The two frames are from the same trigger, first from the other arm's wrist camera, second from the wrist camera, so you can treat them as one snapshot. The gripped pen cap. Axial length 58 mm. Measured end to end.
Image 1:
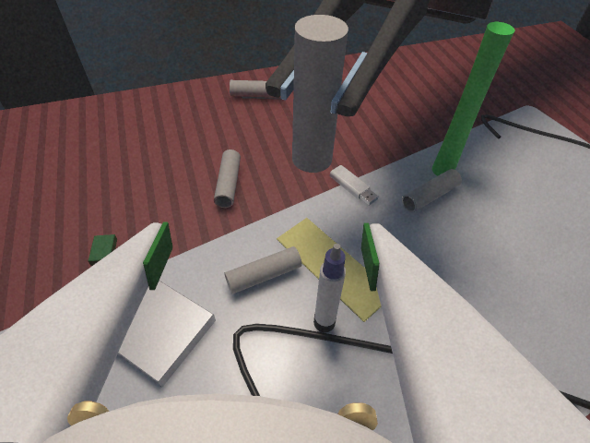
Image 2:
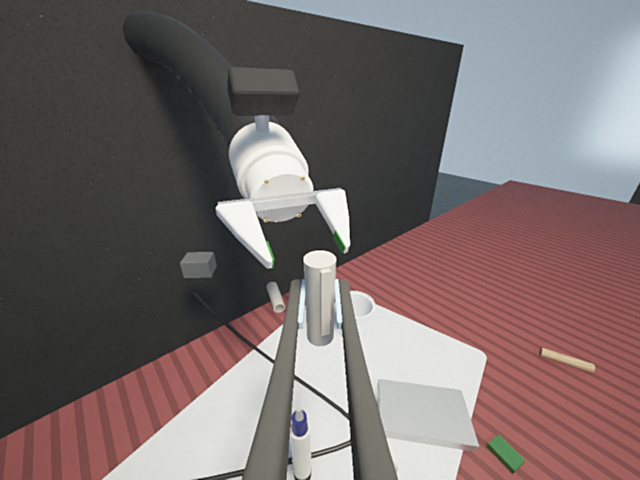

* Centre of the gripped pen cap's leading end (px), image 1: x=312, y=158
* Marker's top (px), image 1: x=337, y=246
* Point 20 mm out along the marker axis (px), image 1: x=340, y=224
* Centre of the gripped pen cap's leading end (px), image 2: x=320, y=336
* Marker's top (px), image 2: x=298, y=408
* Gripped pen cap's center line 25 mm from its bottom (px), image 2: x=320, y=305
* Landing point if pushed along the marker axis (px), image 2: x=320, y=399
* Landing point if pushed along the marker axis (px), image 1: x=306, y=246
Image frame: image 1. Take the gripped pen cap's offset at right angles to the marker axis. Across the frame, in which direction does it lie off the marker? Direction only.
left
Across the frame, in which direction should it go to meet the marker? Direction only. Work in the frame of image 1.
right
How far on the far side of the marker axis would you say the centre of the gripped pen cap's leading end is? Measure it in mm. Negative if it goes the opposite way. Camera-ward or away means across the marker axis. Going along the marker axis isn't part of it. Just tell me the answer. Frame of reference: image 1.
-2.6
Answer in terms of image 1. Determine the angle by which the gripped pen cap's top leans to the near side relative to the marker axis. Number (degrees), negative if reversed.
+0.2
